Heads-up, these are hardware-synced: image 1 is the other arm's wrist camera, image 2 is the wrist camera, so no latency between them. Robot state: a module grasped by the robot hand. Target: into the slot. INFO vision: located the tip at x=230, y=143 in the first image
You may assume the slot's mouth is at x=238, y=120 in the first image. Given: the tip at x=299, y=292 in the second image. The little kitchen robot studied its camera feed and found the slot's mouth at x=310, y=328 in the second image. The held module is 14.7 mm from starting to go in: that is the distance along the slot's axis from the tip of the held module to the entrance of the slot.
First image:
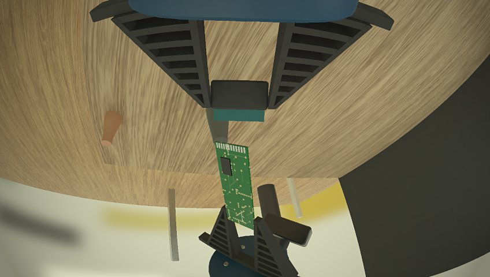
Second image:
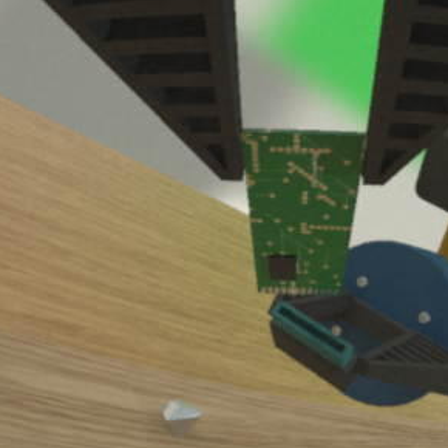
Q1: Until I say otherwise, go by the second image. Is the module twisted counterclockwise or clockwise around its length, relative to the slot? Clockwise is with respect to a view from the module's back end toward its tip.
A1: counterclockwise
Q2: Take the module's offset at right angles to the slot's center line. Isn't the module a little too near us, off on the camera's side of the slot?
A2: No
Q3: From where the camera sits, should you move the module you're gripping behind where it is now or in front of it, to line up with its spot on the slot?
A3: In front
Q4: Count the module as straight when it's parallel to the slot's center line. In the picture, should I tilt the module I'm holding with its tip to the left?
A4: No
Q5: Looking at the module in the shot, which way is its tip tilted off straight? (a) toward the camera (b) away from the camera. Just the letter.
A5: b
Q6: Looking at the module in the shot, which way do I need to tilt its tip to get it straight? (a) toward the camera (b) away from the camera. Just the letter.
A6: a
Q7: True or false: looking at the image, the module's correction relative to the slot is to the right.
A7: True
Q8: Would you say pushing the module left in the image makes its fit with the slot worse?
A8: Yes
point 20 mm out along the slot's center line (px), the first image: x=238, y=150
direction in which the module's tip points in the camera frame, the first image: [-0.09, -0.94, -0.32]
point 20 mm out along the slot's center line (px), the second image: x=306, y=295
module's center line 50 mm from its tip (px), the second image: x=302, y=186
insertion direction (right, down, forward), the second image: [0.05, 0.60, 0.80]
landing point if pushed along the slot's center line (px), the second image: x=302, y=316
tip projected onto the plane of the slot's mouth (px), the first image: x=230, y=120
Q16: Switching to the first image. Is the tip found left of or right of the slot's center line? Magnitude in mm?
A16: left, 5.0 mm
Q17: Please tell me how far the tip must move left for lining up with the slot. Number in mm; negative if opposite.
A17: -5.0
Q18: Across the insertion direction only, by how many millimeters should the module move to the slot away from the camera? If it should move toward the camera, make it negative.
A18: +2.1 mm
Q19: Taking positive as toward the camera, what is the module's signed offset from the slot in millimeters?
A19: +2.1 mm
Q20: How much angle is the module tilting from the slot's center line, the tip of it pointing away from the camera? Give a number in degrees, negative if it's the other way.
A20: 0
